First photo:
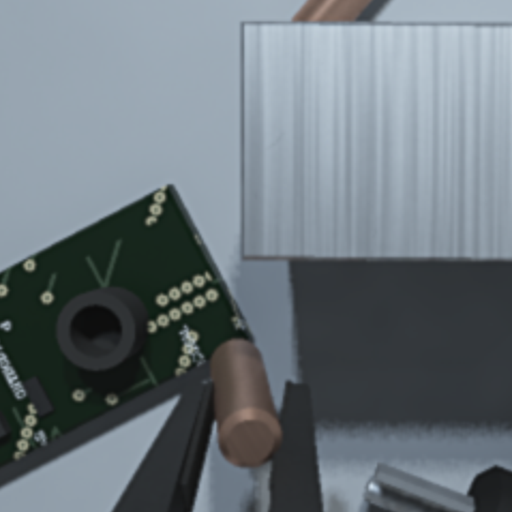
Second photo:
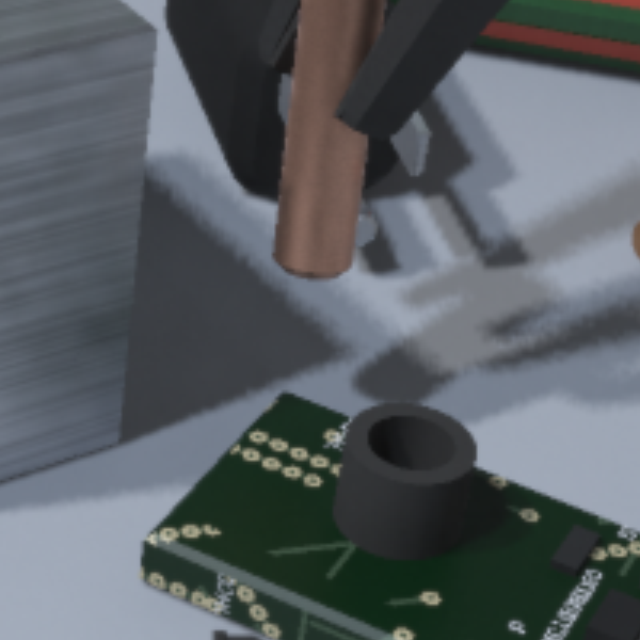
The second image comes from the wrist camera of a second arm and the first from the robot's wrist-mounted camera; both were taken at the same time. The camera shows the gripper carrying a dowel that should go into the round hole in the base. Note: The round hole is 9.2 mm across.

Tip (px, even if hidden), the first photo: x=236, y=362
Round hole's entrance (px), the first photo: x=95, y=331
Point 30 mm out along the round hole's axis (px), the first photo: x=37, y=357
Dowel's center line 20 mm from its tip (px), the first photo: x=243, y=401
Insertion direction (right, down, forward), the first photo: [0.00, -0.05, 1.00]
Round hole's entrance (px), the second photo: x=411, y=442
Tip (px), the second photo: x=311, y=270
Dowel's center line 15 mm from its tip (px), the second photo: x=326, y=139
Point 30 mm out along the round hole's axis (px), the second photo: x=457, y=195
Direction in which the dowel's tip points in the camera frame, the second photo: [-0.09, 0.93, 0.35]
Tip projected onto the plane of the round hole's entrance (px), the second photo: x=306, y=306
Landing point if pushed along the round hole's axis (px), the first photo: x=241, y=358
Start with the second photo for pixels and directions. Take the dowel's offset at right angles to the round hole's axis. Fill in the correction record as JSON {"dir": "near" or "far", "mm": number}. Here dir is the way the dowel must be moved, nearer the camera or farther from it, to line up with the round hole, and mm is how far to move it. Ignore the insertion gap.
{"dir": "near", "mm": 21.8}
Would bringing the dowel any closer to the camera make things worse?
No
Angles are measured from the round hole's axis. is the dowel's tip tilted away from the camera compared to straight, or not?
no
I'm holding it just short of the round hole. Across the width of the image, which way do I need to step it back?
To the right.
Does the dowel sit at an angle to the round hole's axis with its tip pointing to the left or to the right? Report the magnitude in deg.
2° right
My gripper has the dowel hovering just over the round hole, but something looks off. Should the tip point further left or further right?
Further left.
